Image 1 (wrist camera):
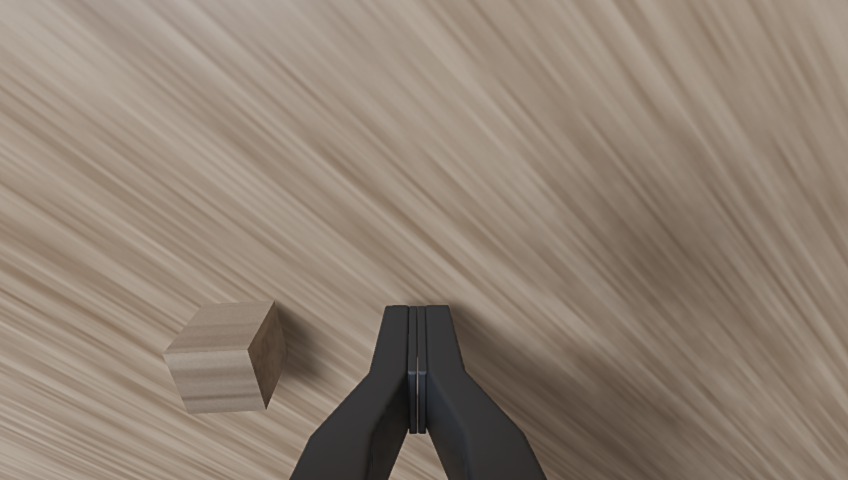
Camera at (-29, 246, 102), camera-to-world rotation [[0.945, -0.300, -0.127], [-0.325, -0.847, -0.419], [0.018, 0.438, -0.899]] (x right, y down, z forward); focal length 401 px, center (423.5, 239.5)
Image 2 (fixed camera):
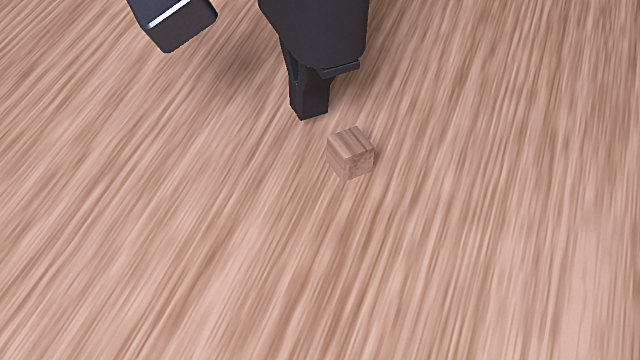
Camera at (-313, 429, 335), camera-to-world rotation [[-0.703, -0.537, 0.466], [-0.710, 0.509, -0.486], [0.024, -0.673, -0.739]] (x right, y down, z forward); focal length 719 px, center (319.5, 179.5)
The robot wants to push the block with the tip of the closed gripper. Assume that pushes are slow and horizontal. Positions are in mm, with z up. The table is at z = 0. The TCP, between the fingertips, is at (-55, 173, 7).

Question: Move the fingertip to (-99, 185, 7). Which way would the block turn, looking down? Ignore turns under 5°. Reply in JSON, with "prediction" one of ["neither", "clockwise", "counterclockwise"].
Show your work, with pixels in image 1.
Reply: The push goes from (417, 333) to (264, 342).
In image 1, it goes mostly left.
The center of mass is at (233, 354). Projected to the push's height, it's at (238, 345).
The push's line passes through the center of mass.
Pushing left, through the center of mass, slides it with almost no turn.
Answer: {"prediction": "neither"}

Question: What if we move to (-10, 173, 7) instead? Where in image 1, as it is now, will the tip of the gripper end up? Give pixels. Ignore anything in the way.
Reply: (564, 291)
